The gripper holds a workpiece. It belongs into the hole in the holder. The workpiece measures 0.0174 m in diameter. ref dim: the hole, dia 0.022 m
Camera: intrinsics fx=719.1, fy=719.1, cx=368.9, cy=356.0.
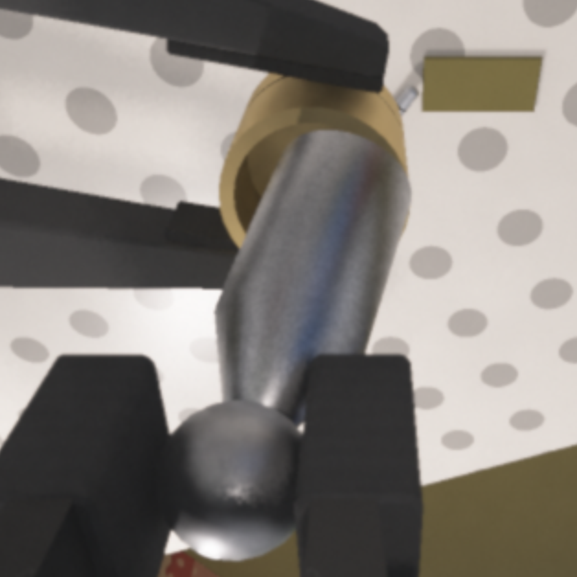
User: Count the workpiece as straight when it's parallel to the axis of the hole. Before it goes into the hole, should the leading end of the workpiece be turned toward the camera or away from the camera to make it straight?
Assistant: away

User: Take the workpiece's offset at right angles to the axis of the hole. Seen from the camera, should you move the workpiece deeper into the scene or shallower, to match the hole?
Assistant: Deeper

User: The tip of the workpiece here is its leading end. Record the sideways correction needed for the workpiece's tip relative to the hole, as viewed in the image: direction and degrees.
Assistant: Left, 12°

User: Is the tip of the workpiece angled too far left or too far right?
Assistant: Too far right

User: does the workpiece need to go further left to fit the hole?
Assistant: yes

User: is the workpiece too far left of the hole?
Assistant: no

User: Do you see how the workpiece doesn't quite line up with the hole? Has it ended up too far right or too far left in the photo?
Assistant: It's ended up too far right.
